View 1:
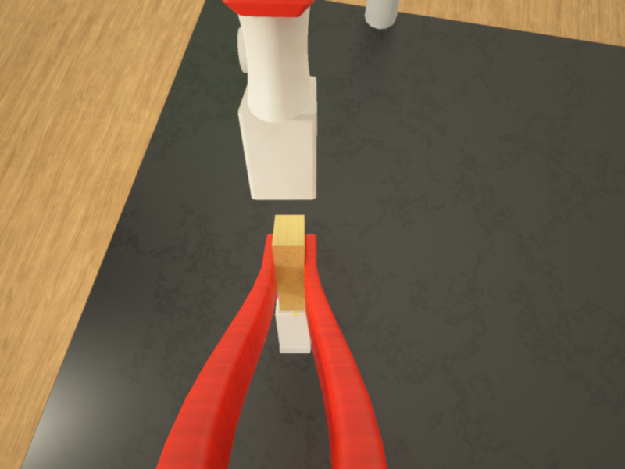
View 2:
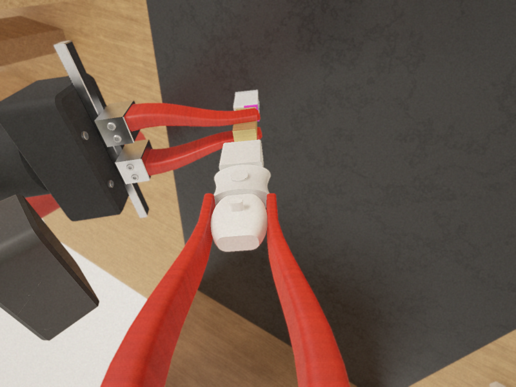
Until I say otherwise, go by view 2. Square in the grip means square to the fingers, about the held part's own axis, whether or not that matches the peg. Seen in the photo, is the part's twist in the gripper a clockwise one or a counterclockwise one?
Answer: It's a counterclockwise twist.

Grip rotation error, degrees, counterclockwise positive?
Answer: +6°
